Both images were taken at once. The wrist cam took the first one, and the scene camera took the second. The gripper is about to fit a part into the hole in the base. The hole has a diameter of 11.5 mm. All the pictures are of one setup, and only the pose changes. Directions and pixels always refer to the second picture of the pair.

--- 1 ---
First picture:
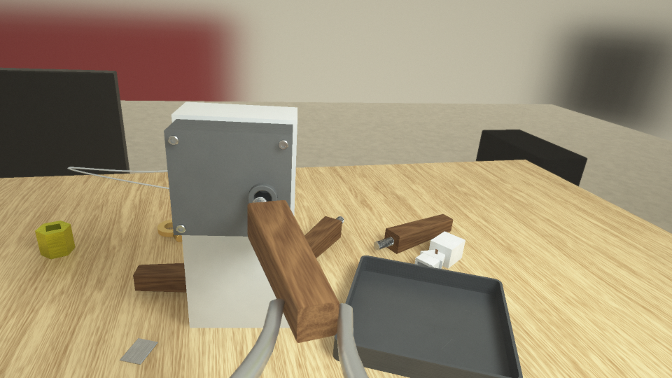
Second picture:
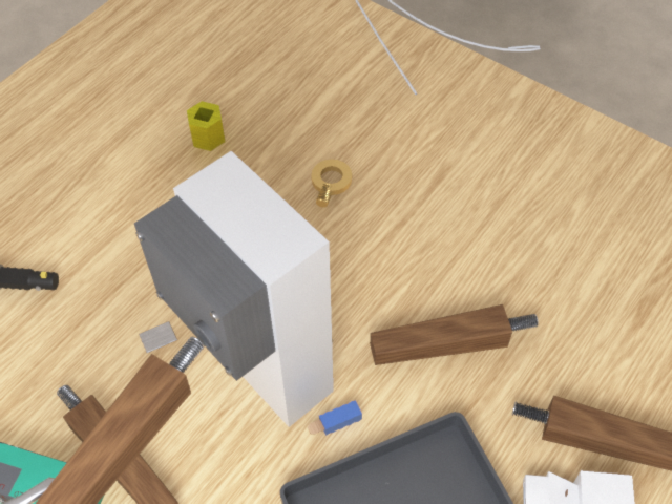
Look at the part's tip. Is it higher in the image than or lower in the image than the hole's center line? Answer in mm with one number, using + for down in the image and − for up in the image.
-0.6
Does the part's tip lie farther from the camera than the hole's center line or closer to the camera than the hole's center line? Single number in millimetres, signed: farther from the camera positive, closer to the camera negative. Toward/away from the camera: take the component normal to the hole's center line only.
2.3
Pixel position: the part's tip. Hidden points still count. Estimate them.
[197, 342]
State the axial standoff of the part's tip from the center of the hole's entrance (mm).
3.4

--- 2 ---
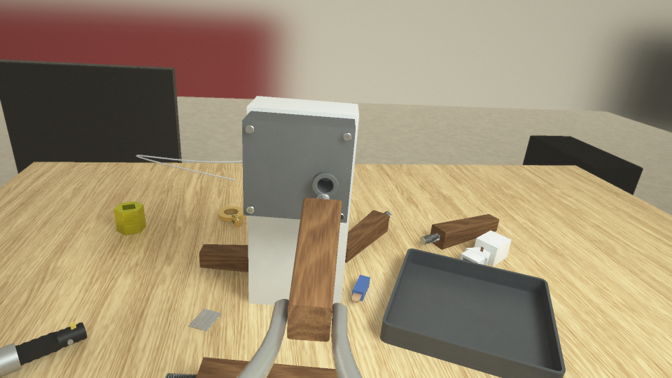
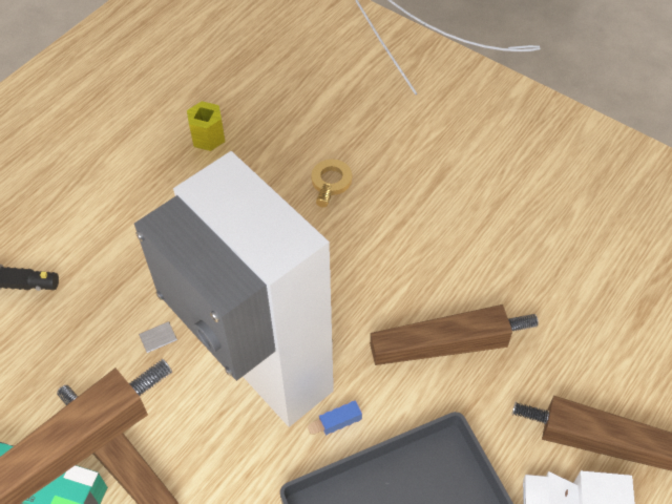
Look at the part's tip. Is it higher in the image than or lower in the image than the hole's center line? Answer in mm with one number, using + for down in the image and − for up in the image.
0.0
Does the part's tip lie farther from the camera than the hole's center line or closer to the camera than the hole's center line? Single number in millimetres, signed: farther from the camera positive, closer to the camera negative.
0.0
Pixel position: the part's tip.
[167, 365]
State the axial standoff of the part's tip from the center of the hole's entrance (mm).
24.2

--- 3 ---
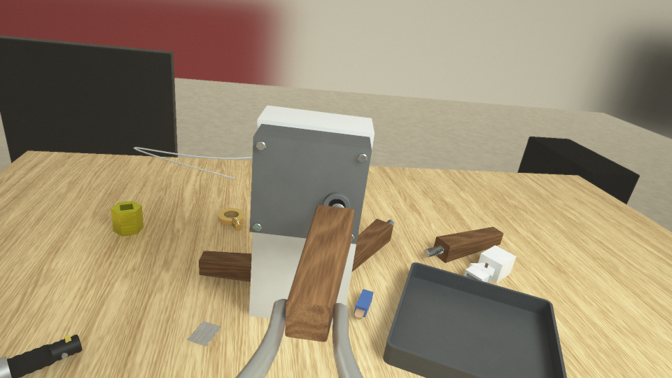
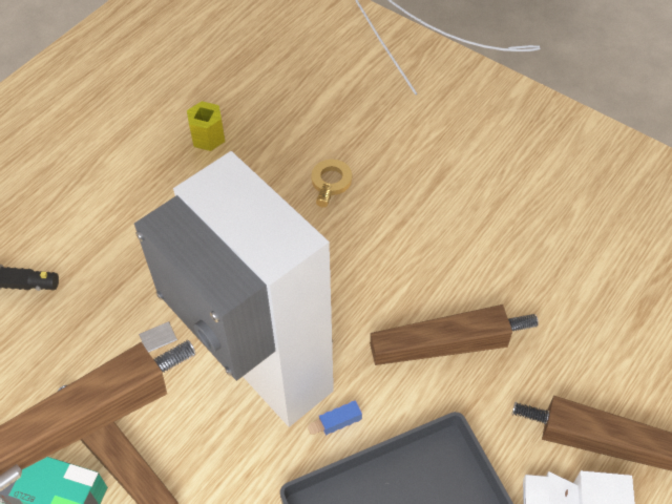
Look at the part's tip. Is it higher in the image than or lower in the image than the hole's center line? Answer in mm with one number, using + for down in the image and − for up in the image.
-0.2
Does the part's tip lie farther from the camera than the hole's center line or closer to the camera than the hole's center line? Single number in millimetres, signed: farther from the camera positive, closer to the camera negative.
-2.3
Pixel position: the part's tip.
[191, 347]
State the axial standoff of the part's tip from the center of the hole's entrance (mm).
8.4

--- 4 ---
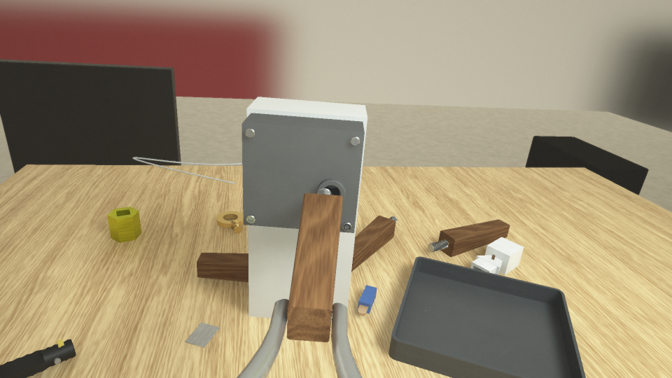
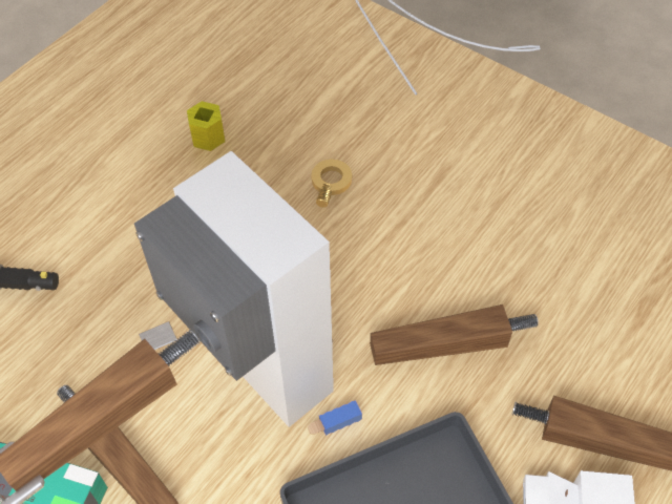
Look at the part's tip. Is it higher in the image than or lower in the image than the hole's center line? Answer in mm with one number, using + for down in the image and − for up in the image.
-4.0
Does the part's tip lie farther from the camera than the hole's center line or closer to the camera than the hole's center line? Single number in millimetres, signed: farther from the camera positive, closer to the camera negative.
1.9
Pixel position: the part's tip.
[195, 336]
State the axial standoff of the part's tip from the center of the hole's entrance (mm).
2.5
